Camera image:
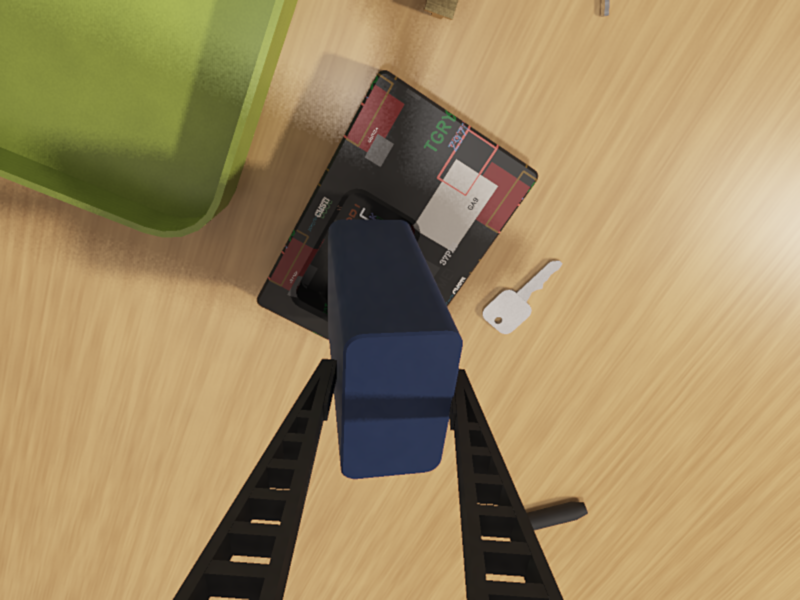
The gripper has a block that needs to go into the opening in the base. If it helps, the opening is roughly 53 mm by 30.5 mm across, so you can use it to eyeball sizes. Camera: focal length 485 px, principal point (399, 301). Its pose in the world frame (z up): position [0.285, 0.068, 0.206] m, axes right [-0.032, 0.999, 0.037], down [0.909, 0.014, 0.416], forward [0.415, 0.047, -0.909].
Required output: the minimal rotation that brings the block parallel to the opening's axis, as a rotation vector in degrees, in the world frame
[8, -8, 0]
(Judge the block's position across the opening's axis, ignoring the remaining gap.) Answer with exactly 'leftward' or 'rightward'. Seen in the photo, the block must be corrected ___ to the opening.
leftward
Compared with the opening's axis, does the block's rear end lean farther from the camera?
Yes
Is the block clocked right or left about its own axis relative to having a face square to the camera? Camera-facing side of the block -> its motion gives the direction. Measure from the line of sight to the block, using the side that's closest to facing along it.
Right
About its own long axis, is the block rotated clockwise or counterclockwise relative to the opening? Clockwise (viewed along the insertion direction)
Counterclockwise
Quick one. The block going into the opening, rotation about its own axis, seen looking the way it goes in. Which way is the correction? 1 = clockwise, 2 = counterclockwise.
1
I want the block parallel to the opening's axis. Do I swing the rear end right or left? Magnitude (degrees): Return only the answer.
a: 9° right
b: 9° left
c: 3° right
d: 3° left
b
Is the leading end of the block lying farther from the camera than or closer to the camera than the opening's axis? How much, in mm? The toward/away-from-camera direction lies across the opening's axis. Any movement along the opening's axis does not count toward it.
1.4 mm farther
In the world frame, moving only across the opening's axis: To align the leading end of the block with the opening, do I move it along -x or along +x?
-x
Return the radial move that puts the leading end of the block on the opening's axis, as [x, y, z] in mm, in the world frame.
[-2.0, -5.8, 0.0]
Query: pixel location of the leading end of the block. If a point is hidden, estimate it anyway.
(367, 282)
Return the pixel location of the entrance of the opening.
(353, 264)
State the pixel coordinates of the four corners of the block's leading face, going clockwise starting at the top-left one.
(330, 220), (409, 220), (398, 335), (329, 337)
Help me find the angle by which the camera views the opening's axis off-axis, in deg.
20
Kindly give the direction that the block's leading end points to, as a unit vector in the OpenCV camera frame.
[-0.17, -0.54, 0.83]
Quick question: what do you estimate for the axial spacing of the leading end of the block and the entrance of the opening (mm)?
14.6
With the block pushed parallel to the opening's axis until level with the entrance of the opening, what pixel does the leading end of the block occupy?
(368, 269)
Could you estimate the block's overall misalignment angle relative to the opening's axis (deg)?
12
